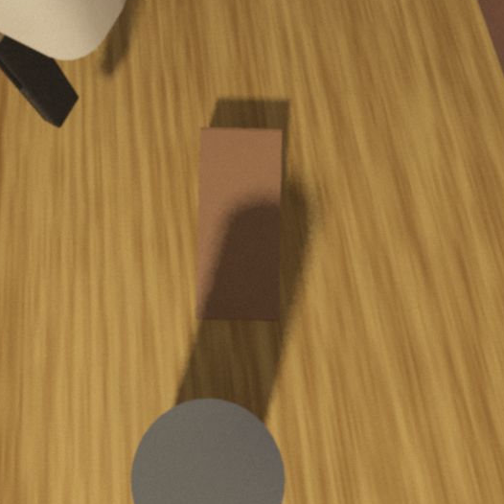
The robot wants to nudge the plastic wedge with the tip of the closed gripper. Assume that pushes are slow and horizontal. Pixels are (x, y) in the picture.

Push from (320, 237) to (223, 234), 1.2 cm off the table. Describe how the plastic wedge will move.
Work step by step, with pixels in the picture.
In the picture, it goes mostly left.
The center of mass is at (238, 204).
The push's line passes below the center of mass.
Pushing left, below the center of mass, turns it clockwise.
Answer: It slides, and turns clockwise by about 40° (seen from above).
